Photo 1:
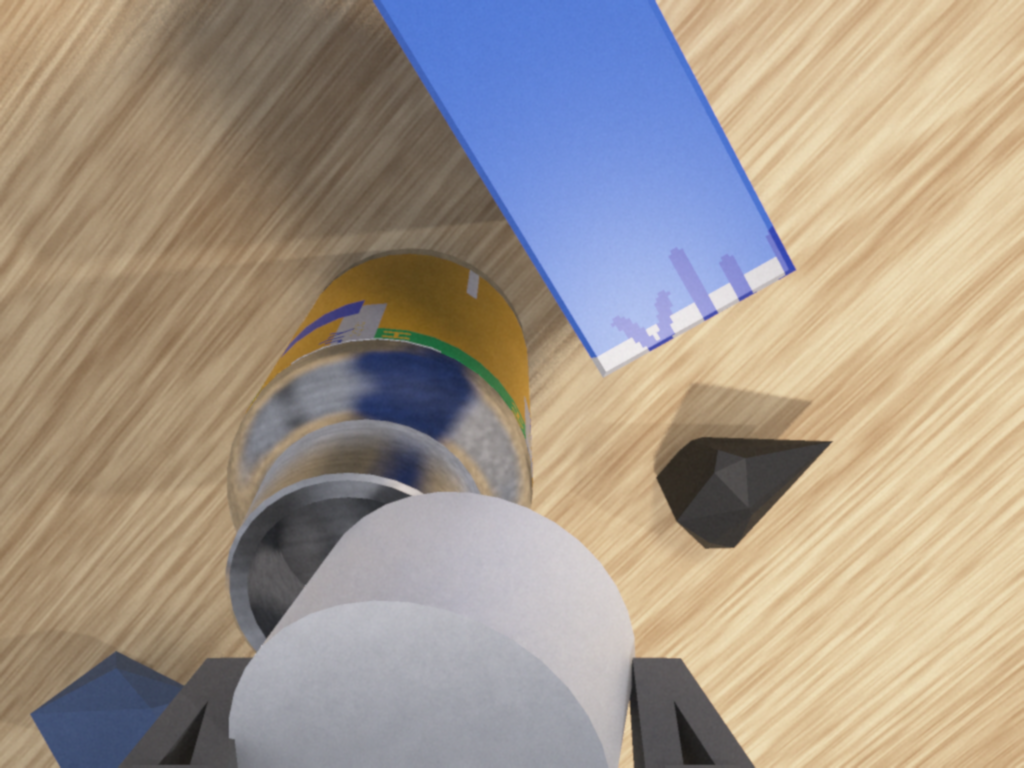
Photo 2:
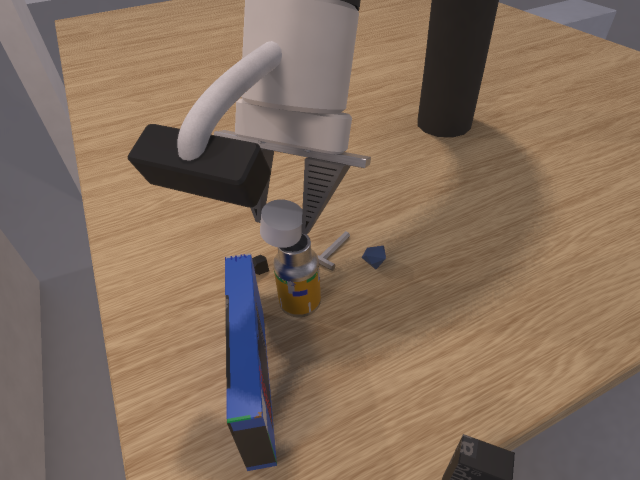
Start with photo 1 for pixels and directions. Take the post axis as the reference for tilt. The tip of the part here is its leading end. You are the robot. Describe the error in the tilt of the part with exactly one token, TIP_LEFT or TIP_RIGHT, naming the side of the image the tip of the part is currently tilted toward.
TIP_RIGHT

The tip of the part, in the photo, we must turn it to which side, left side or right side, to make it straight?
left

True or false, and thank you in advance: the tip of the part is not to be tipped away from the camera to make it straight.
False

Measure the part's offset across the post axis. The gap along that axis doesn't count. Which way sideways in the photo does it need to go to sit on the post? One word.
left

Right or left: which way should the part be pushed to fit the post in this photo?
It should be pushed to the left.
